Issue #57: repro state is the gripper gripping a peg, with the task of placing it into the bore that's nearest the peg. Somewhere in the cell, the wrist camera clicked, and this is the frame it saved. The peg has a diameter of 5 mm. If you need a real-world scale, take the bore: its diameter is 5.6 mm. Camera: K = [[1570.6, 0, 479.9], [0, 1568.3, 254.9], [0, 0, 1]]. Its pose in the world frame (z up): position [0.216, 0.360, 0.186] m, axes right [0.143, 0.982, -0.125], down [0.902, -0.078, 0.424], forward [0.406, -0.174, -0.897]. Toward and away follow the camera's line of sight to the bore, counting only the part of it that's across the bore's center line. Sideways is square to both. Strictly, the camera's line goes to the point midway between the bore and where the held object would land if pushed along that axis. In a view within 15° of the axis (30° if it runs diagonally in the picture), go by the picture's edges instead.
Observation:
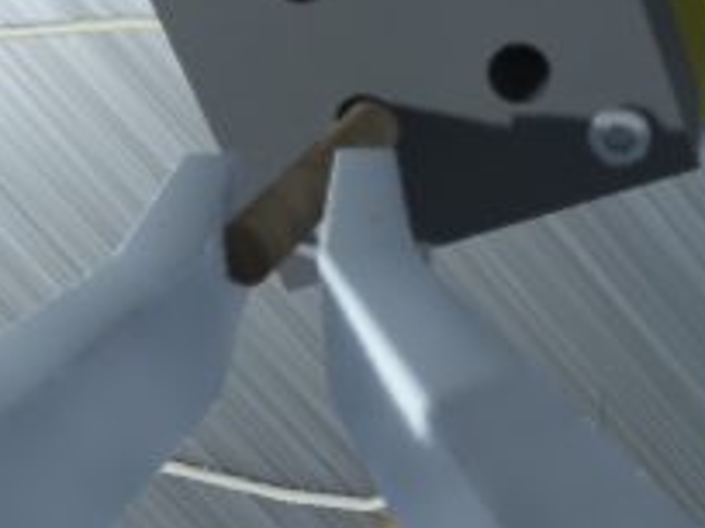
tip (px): [372, 128]
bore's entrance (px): [365, 124]
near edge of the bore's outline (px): [379, 98]
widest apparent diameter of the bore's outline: 63 px
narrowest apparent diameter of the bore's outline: 57 px
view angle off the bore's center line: 23°
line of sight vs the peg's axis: 30°
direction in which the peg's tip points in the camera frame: [0.29, -0.42, 0.86]
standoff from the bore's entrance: 0.6 mm
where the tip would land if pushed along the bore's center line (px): [373, 125]

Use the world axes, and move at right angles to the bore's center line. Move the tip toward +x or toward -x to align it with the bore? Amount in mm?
-x, 0.2 mm

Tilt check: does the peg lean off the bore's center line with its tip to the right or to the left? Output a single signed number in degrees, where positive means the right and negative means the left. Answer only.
8

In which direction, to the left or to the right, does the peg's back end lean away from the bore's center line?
left

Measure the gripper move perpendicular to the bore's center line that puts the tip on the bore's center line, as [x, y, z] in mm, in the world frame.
[-0.2, -0.7, 0.0]

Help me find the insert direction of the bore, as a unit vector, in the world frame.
[0.00, 0.00, -1.00]

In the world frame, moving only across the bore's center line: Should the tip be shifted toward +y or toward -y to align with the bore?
-y

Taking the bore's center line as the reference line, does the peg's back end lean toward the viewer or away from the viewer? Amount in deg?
away, 5°

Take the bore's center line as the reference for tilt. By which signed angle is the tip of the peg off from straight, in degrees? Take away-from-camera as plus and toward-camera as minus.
-5°
